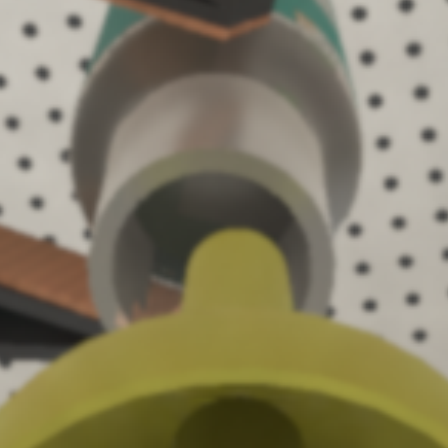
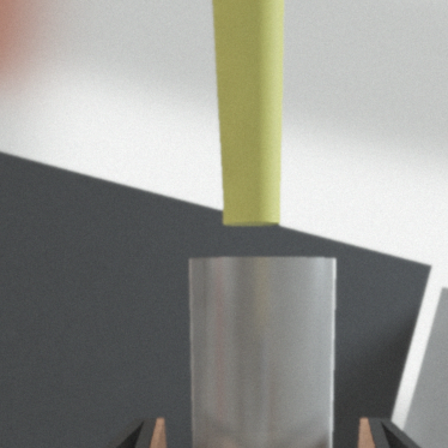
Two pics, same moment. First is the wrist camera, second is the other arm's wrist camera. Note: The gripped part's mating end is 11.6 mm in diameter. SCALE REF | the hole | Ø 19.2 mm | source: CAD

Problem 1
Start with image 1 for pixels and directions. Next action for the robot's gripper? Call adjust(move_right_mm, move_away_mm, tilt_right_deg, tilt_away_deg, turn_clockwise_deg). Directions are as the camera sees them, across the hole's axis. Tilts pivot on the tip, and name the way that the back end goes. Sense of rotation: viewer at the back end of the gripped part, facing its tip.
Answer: adjust(-2.4, 1.1, 0, 1, 0)
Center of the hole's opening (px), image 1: [211, 270]
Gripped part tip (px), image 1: [237, 278]
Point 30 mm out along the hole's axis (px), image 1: [207, 386]
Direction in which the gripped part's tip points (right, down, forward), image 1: [0.02, -0.42, 0.91]
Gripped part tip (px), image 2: [252, 223]
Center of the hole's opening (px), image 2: [262, 259]
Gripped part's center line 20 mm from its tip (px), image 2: [249, 92]
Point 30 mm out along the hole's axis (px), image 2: [262, 58]
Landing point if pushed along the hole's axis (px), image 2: [252, 259]
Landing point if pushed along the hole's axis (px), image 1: [237, 259]
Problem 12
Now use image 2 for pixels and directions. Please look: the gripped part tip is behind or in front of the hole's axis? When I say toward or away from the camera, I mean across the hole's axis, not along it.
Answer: Behind
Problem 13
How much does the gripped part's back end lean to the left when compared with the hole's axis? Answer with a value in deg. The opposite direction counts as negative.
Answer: 1
